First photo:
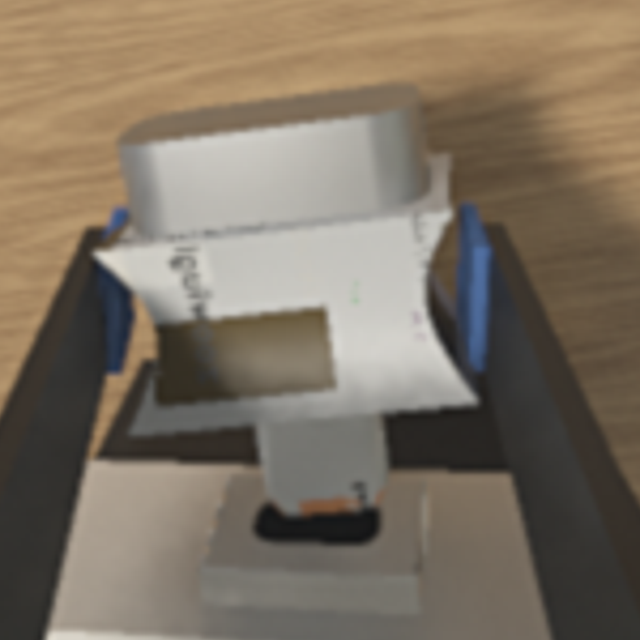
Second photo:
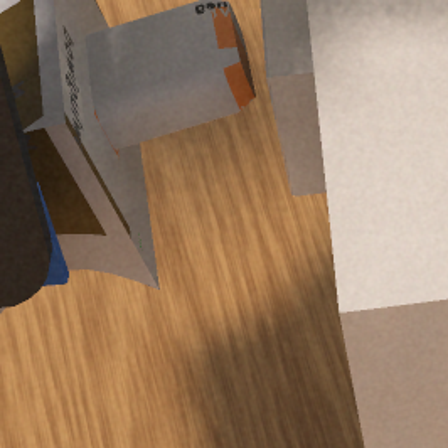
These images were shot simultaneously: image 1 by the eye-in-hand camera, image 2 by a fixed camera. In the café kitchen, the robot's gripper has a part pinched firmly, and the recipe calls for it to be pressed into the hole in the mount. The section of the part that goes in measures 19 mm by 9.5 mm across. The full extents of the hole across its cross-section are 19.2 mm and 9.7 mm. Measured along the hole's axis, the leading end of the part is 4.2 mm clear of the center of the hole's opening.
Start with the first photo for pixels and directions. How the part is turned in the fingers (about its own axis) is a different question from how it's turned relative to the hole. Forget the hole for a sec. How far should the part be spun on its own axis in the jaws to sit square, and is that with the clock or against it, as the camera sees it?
6 degrees against the clock
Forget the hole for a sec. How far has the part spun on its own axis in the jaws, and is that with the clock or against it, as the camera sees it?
6 degrees with the clock
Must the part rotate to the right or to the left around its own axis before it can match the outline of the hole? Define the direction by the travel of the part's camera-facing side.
Left
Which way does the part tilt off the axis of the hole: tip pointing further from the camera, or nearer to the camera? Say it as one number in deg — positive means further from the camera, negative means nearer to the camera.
-9
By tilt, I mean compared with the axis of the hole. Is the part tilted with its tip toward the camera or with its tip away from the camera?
It's tilted 9° with its tip toward the camera.
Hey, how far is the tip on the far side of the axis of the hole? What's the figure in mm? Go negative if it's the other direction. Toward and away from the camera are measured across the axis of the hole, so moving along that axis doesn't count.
-0.1
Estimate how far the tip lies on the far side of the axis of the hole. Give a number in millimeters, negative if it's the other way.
-0.1
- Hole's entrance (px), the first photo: [317, 521]
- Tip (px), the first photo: [330, 498]
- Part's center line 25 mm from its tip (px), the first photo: [307, 349]
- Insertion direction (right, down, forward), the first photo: [0.07, 0.93, 0.35]
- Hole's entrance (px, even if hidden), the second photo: [271, 55]
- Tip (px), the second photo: [242, 49]
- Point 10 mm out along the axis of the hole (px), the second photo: [202, 63]
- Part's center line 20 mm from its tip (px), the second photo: [109, 89]
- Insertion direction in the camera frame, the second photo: [0.99, -0.13, 0.07]
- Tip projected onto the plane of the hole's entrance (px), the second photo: [271, 45]
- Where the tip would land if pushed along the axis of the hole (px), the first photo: [332, 520]
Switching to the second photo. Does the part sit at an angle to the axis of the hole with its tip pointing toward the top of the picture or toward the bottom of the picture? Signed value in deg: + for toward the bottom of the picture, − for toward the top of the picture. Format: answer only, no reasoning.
-10
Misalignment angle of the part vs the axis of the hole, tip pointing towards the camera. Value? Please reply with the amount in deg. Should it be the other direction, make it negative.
2
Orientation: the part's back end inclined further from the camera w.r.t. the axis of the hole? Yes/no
Yes
